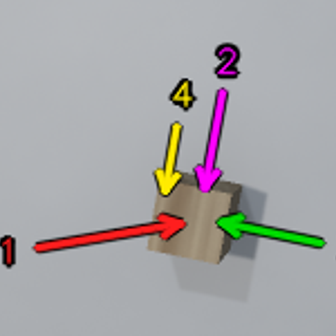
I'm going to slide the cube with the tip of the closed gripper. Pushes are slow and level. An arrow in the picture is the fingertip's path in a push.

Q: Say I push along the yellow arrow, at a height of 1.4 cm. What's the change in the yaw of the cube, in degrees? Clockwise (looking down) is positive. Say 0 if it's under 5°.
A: -31
